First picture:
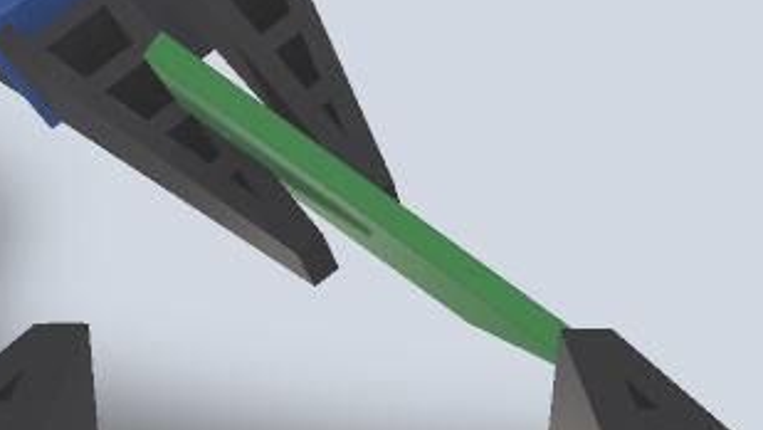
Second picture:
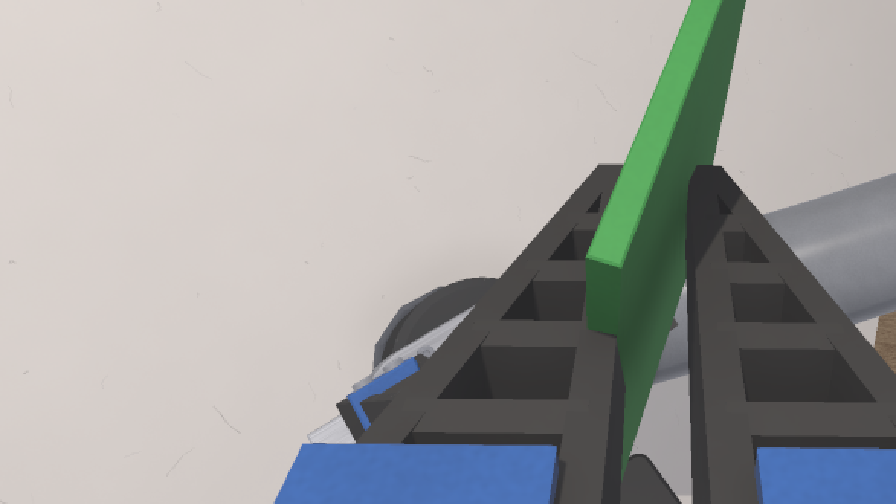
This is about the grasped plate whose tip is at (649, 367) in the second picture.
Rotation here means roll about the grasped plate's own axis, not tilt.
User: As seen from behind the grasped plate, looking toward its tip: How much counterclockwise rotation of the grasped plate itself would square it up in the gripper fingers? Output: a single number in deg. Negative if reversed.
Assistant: 17
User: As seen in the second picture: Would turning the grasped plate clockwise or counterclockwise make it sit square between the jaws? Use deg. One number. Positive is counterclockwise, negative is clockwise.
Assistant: 17
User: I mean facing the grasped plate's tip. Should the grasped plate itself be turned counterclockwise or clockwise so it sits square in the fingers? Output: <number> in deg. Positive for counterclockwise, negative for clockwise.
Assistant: -17
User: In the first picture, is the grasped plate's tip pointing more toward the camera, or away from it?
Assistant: toward
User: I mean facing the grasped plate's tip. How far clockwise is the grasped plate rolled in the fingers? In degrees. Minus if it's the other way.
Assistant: -17
